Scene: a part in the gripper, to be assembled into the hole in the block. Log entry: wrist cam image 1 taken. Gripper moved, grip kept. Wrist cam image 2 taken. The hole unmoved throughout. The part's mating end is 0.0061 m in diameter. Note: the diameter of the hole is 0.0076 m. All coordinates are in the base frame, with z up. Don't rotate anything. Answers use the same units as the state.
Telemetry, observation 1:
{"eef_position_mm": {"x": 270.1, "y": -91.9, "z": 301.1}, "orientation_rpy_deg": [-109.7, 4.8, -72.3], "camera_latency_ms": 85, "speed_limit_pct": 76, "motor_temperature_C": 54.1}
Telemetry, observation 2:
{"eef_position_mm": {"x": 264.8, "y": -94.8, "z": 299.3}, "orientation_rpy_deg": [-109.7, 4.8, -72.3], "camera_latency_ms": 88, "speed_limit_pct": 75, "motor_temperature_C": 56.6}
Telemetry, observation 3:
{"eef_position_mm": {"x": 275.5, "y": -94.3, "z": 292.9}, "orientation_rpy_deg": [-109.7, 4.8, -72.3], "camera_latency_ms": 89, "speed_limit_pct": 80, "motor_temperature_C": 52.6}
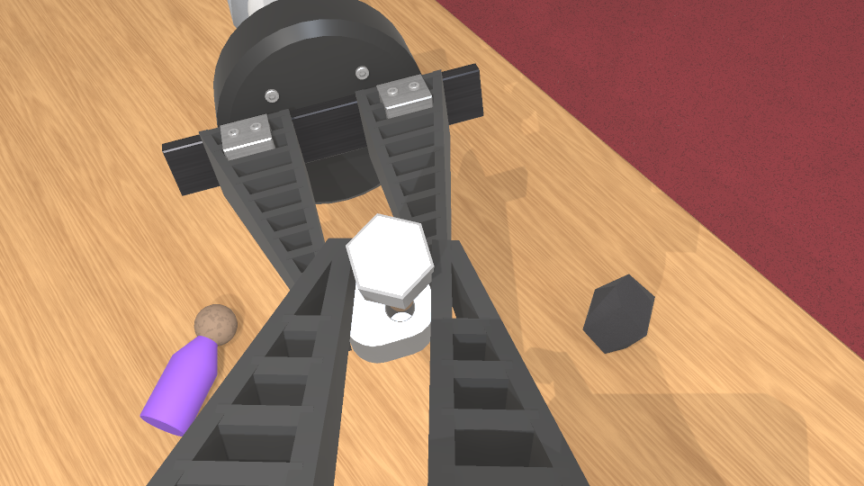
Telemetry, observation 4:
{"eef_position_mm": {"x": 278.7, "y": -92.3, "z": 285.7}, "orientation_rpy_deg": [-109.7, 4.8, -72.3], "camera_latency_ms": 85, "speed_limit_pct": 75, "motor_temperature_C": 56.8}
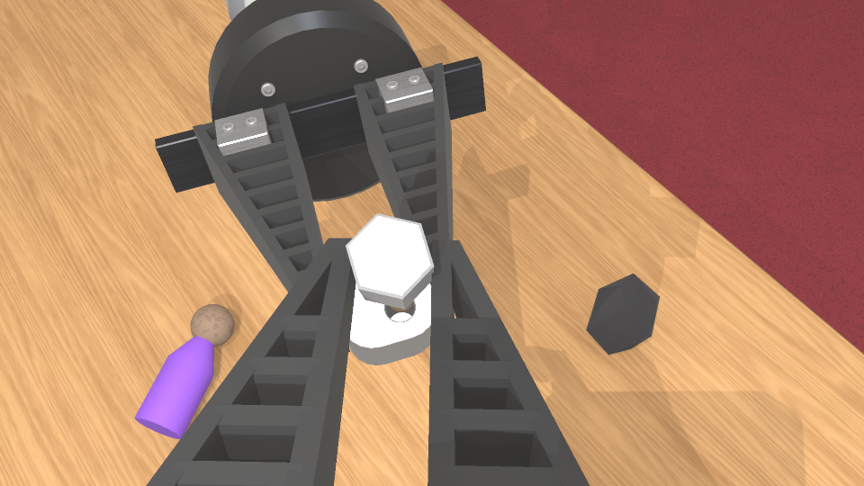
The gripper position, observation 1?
{"x": 270.1, "y": -91.9, "z": 301.1}
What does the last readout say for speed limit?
75%
